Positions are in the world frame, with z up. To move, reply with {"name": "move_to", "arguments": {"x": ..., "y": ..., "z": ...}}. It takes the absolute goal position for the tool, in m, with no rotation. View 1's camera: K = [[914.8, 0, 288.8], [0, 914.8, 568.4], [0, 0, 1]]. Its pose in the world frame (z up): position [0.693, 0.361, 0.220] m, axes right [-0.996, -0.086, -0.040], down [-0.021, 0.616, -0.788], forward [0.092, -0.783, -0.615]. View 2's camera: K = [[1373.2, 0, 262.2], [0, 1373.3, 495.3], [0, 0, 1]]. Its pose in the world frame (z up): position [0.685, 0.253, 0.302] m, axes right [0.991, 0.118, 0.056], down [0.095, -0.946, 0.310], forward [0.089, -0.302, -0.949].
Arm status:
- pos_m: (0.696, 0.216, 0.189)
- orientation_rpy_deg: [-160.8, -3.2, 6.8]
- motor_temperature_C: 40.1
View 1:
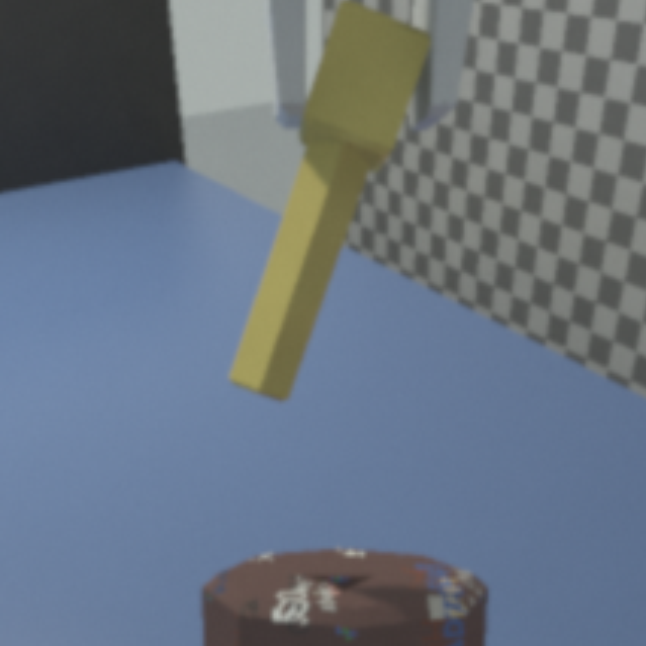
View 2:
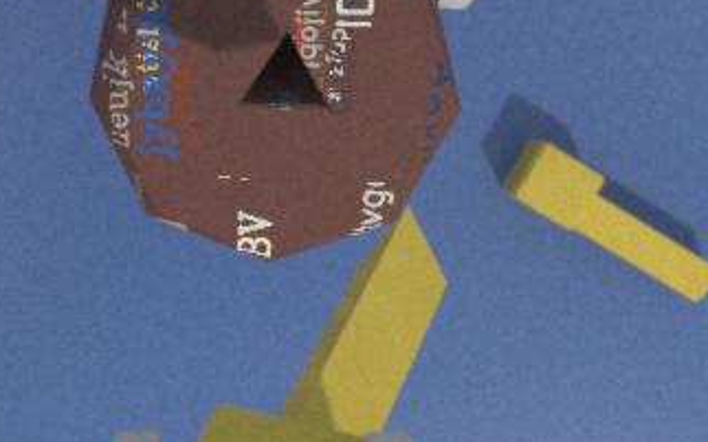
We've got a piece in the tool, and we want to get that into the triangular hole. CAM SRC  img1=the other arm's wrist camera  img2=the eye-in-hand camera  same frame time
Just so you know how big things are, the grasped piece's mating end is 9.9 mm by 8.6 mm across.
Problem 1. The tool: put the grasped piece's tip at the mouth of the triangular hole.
{"name": "move_to", "arguments": {"x": 0.683, "y": 0.231, "z": 0.165}}

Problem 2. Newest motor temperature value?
40.1 C
